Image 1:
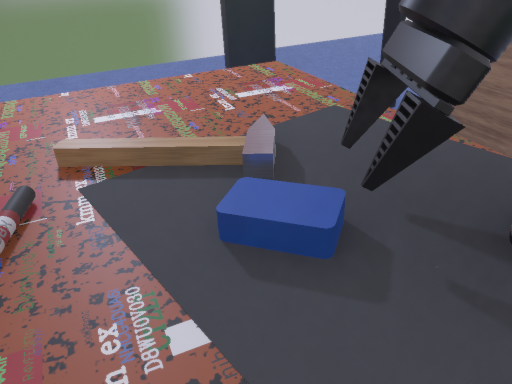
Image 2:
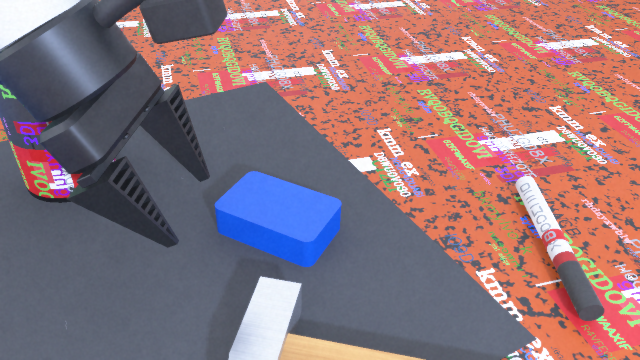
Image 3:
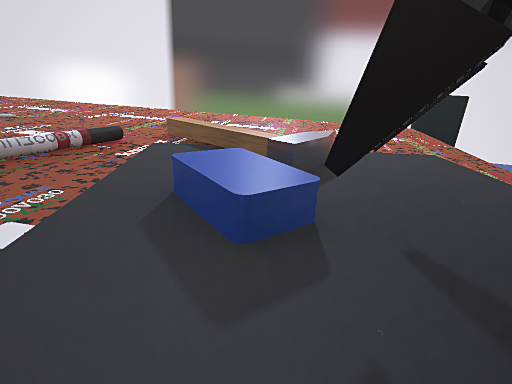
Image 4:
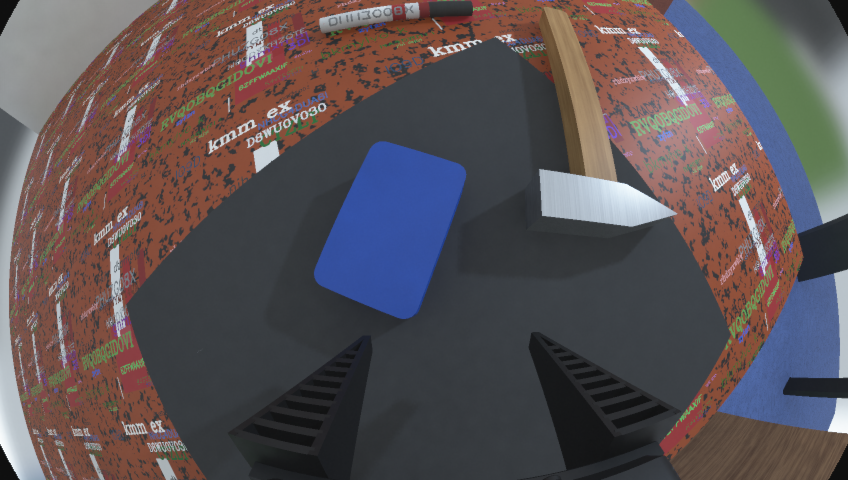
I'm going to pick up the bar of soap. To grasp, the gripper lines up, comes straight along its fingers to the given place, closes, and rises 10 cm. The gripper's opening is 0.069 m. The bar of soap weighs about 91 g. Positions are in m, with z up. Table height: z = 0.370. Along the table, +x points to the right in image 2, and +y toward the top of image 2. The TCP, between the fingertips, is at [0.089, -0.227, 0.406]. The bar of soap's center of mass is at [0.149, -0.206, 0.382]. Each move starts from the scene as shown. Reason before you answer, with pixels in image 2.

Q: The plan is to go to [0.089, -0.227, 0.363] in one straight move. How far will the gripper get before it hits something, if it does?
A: Path of the gripper's tip: [190, 209] to [197, 252]
Height above the table: 0.036 m to -0.007 m
After 0.034 m, a finger hits the table at [205, 213].
Answer: About 0.034 m

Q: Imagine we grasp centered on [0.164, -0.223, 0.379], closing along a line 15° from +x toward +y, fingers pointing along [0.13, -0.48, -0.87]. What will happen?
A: Open fingertips: [250, 243] and [340, 228]
Their height above the table: 0.009 m
Way in: a finger hits the bar of soap at [243, 214].
Answer: A finger hits the bar of soap on the way in.

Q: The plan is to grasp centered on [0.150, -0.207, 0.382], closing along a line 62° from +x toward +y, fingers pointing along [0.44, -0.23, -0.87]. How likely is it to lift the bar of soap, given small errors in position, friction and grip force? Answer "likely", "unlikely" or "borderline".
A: Open fingertips: [255, 244] and [301, 192]
Their height above the table: 0.012 m
Way in: clear.
The fingers overlap it by 0.017 m from their tips.
Width at the pads: 0.054 m
Once gripped, the pads press on it head-on.
Weight: about 91 g
Center of mass: [278, 216]
The pads can hold that.
Answer: likely

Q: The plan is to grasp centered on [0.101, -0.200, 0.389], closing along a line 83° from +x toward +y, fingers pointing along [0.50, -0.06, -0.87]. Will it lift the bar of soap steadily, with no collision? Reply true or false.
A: Open fingertips: [202, 233] and [227, 176]
Their height above the table: 0.019 m
Way in: clear.
The fingers overlap it by 0.002 m from their tips.
They only catch its edge, so the first finger pushes it aside.
Answer: false
